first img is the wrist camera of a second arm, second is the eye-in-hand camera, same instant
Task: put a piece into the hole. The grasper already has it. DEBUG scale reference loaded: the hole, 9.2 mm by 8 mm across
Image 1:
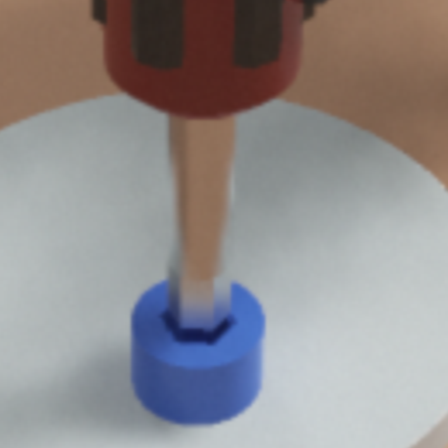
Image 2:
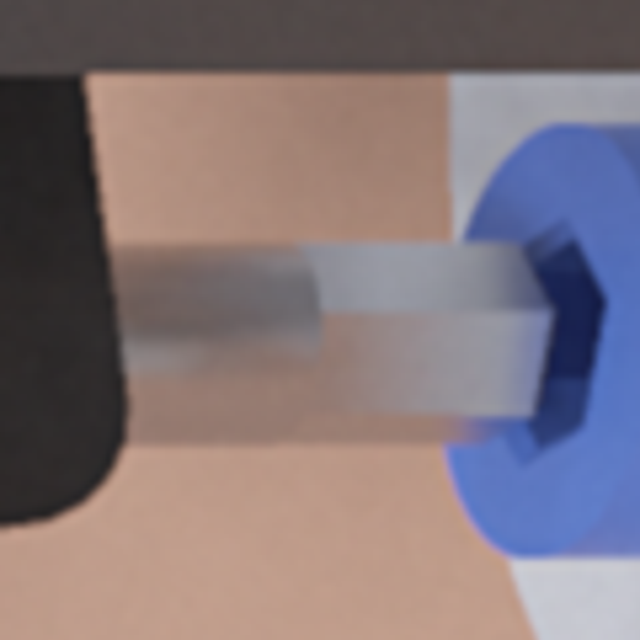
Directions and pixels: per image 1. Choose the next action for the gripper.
It's lined up and straight, so push it straight in.
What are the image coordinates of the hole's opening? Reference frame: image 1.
[197, 319]
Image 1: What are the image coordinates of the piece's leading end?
[199, 312]
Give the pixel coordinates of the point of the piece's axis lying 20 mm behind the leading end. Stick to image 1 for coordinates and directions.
[200, 201]
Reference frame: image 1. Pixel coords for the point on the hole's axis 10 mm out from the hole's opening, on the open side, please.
[198, 265]
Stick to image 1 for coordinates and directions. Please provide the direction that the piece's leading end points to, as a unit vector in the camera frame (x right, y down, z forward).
[-0.04, 0.80, 0.60]
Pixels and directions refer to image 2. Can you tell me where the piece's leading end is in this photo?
[511, 345]
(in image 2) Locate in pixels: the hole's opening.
[542, 343]
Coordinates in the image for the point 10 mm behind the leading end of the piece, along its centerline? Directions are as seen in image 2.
[276, 345]
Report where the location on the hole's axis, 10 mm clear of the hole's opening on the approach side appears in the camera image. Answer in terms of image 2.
[306, 343]
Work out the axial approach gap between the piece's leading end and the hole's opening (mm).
1.4 mm
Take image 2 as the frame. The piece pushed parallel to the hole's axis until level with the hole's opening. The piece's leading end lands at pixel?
[543, 345]
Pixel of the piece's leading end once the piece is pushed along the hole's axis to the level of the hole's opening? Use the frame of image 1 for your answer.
[199, 319]
